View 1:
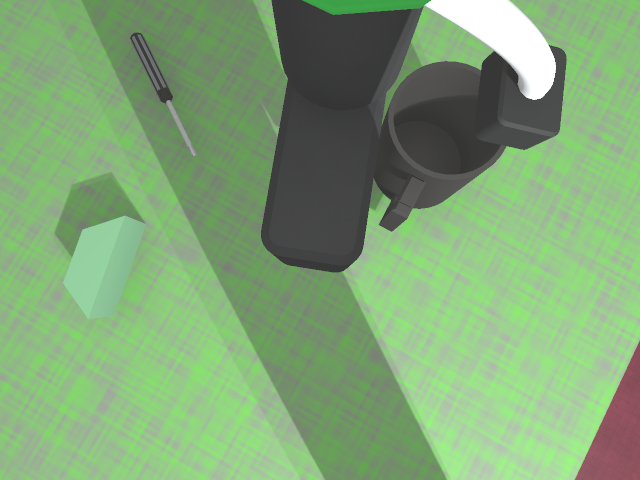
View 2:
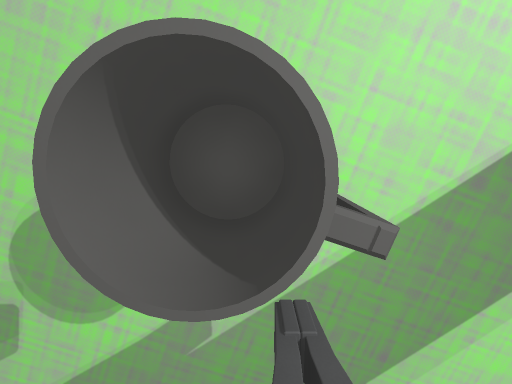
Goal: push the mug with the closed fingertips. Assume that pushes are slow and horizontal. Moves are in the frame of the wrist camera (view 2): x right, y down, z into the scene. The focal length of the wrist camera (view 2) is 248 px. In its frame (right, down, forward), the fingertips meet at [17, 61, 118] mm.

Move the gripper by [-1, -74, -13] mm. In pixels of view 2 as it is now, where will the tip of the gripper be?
[294, 162]

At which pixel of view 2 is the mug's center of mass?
[230, 173]

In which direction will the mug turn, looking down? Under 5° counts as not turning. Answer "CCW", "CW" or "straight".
CCW
